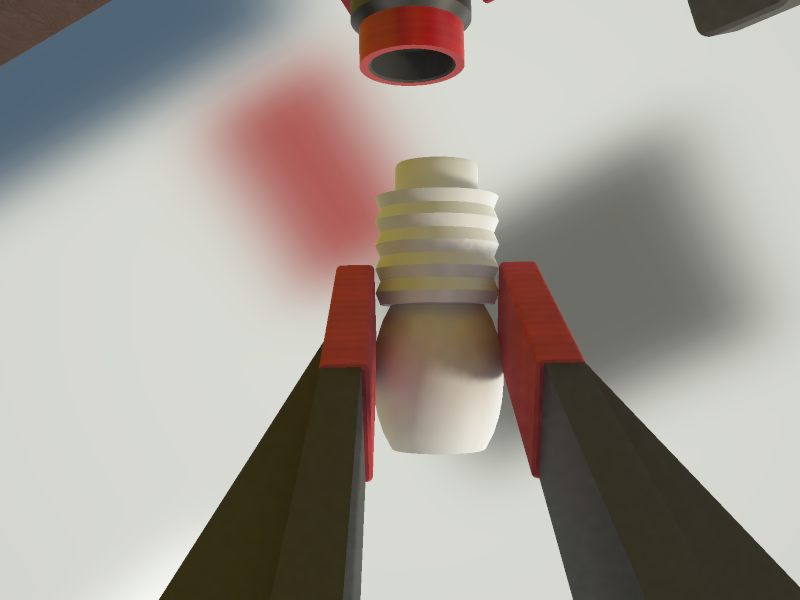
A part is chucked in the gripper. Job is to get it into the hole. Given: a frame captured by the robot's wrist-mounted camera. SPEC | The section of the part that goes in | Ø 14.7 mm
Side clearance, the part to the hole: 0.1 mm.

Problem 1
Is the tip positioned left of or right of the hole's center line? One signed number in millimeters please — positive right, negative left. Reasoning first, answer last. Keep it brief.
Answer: Tip at [436, 164], hole at [412, 66]
Gap along the axis ≈ 18.2 mm
Pushed straight in, it lands at [433, 66]
Its miss has a component of 21.6 px right
Scale that way ≈ 5.56 px/mm
Offset = 21.6 / 5.56 = 3.9 mm
=> 3.9
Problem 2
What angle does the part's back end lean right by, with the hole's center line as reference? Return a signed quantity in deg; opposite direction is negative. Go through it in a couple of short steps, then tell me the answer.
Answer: Tip at [436, 164]
30 mm back along its center line: [437, 334]
If it were straight, that would be at [440, 333]
The difference has a component of 3.0 px left
At about 5.73 px/mm, that's 3.0 / 5.73 = 0.5 mm
Its back end leans asin(0.5 / 30) = 1° that way, so its tip points right
=> -1
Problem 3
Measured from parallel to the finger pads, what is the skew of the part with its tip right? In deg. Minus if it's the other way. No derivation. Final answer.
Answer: 1
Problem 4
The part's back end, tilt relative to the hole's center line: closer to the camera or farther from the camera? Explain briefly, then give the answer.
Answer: If it were straight, the part would be seen about 74° from end-on
It's seen about 78° from end-on
Its back end leans 78 - 74 = 4° farther from the camera, so its tip points closer to the camera
=> Farther
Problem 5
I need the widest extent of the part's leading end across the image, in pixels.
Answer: 78 px
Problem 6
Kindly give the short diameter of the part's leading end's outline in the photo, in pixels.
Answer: 16 px
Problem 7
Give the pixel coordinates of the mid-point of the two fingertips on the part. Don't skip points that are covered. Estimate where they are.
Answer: [436, 310]
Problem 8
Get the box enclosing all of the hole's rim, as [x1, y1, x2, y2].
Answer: [370, 49, 453, 82]
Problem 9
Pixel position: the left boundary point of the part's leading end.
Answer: [397, 165]
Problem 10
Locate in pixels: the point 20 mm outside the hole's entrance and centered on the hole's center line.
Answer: [414, 174]
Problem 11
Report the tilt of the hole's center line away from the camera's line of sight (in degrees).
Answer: 68°
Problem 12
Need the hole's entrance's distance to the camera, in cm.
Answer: 16.2 cm
